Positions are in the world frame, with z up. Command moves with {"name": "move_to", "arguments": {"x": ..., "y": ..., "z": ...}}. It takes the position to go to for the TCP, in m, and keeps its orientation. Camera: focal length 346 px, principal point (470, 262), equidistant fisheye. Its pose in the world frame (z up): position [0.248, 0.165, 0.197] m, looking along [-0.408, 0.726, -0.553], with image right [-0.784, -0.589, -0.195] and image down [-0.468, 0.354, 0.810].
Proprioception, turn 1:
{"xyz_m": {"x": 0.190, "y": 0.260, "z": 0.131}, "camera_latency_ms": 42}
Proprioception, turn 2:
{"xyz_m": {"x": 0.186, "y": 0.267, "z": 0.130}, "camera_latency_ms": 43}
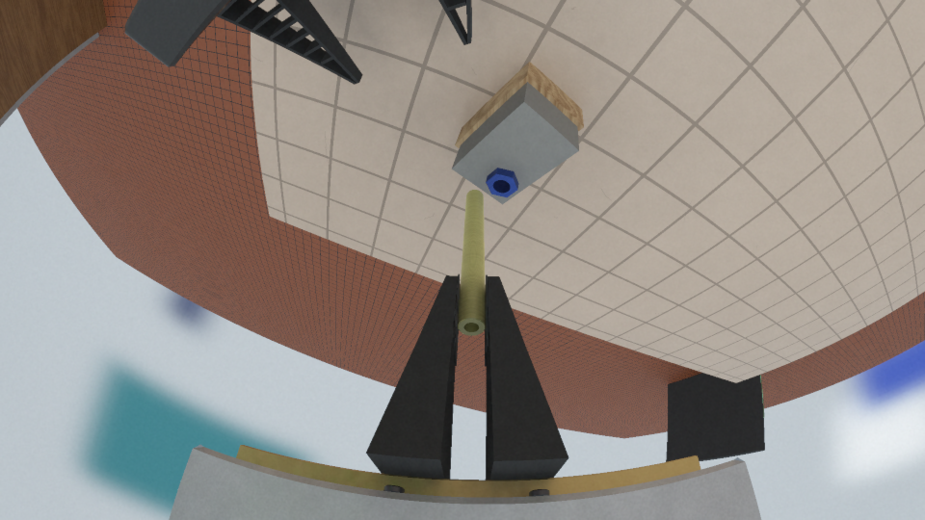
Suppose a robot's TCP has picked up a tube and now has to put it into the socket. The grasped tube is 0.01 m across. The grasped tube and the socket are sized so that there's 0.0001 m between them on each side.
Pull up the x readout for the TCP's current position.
0.186 m

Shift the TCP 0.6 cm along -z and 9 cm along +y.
{"name": "move_to", "arguments": {"x": 0.186, "y": 0.357, "z": 0.124}}

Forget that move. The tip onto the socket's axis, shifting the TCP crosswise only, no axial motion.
{"name": "move_to", "arguments": {"x": 0.176, "y": 0.257, "z": 0.130}}
